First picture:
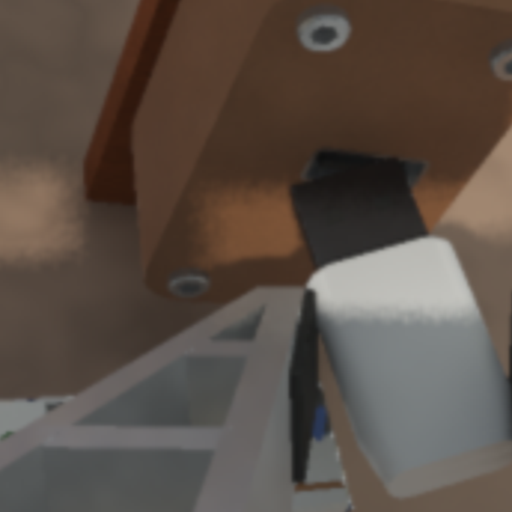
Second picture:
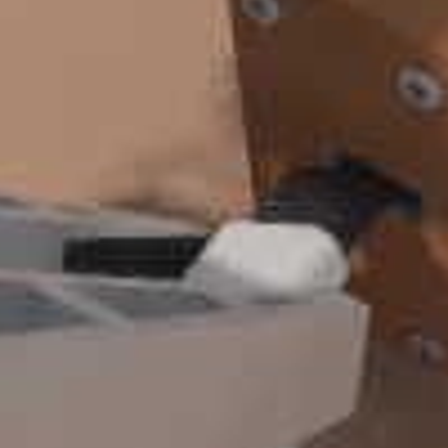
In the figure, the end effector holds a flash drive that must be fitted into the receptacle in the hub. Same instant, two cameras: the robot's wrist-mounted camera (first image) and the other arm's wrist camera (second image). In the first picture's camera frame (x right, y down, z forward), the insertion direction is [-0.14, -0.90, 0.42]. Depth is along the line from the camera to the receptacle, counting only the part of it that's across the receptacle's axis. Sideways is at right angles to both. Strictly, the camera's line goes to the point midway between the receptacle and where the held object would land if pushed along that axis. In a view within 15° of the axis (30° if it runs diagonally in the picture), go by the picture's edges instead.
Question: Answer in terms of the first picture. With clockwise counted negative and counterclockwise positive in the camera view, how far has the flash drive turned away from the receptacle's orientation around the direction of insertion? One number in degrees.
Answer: +24°
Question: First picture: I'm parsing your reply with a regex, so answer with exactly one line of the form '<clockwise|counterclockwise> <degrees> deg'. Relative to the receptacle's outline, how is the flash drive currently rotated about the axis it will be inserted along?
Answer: counterclockwise 24 deg
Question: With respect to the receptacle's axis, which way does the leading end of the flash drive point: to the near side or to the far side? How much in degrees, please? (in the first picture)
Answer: far side, 4°
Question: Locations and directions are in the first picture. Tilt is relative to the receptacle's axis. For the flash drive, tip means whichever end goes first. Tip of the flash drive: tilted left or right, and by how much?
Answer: Left by 10°
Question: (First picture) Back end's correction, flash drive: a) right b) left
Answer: b
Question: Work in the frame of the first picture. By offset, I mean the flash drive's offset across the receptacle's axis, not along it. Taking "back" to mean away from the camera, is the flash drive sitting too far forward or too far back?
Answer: too far forward
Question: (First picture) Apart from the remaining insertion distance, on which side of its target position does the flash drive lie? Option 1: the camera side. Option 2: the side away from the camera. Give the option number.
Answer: 1
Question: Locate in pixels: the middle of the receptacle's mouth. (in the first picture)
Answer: x=365, y=170
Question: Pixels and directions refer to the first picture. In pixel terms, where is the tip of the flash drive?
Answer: x=344, y=182
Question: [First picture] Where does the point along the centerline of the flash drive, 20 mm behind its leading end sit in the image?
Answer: x=402, y=333
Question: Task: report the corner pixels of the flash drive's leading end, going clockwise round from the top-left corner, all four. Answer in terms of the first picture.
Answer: x=288, y=184, x=397, y=154, x=398, y=180, x=292, y=210
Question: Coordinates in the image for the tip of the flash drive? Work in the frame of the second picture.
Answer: x=340, y=182
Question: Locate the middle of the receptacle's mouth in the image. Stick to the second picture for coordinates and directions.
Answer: x=375, y=183
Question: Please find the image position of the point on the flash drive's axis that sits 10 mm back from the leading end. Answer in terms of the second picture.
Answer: x=296, y=238
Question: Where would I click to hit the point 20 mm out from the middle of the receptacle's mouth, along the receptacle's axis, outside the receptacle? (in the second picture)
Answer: x=268, y=305
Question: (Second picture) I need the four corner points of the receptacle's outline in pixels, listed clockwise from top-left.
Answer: x=328, y=144, x=422, y=194, x=422, y=223, x=331, y=173
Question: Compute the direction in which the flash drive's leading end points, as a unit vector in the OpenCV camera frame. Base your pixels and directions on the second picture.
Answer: [0.44, -0.71, 0.55]
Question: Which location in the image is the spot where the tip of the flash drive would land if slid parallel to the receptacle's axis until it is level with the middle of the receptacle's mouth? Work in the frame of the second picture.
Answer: x=353, y=168
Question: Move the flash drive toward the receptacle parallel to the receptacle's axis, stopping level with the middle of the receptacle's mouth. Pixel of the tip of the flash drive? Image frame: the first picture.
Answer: x=341, y=163
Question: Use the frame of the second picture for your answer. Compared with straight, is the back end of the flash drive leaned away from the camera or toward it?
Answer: Toward the camera
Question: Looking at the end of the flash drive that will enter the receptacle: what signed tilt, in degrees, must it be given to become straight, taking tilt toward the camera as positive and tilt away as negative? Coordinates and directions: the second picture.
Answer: 10°
